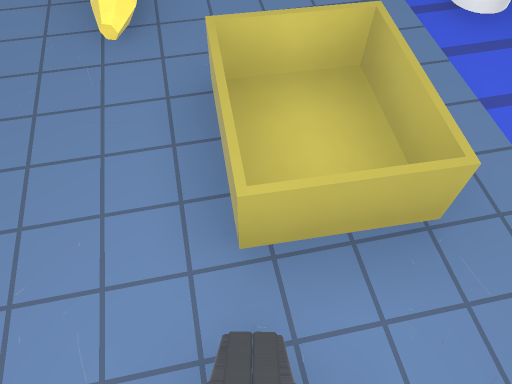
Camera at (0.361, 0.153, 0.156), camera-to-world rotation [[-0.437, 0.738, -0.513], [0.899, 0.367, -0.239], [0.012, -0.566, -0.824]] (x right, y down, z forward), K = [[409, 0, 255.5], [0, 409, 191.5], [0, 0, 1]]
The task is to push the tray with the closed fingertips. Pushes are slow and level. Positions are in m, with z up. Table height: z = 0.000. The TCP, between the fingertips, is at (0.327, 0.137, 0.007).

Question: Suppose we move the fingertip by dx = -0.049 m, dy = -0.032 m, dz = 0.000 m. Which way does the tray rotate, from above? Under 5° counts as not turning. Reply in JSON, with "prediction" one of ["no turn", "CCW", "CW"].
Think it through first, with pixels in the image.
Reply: The push goes from (252, 345) to (235, 207).
In the image, it goes mostly up.
The center of mass is at (315, 121). Projected to the push's height, it's at (313, 132).
The push's line passes left of the center of mass.
Pushing up, left of the center of mass, turns it clockwise.
Answer: {"prediction": "CW"}

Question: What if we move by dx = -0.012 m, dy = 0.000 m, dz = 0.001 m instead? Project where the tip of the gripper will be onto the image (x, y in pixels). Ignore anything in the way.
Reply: (267, 314)
